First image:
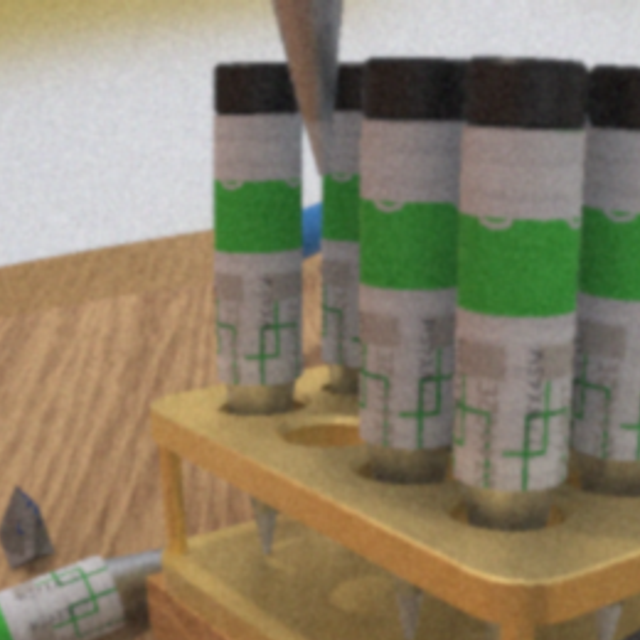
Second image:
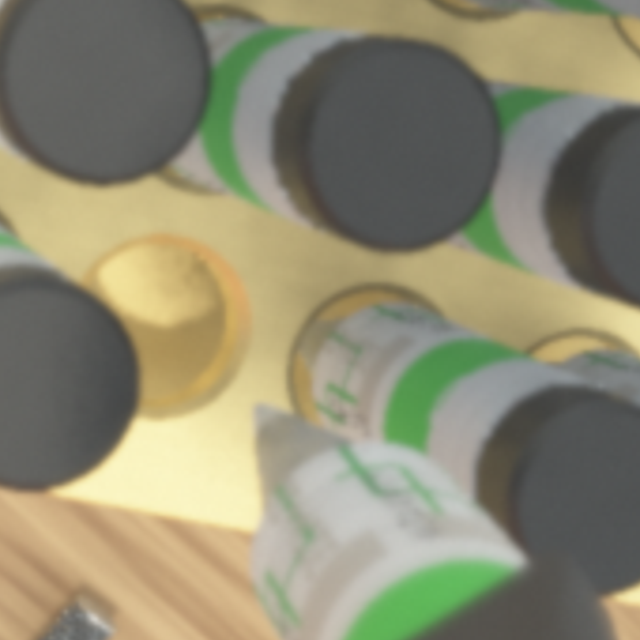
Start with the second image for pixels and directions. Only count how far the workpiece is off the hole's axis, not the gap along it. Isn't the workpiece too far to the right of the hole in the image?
No

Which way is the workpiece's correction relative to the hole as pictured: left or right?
Right

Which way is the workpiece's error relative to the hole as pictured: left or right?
Left

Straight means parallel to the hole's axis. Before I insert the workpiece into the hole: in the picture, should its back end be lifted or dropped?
Lifted

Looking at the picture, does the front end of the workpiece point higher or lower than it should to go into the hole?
higher

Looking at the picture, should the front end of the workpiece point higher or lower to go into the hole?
lower

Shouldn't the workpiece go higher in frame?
Yes

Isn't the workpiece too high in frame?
No

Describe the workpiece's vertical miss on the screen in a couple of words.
Too far down

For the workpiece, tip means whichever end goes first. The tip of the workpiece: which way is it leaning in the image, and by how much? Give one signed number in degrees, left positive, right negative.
-3°

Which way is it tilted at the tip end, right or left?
right
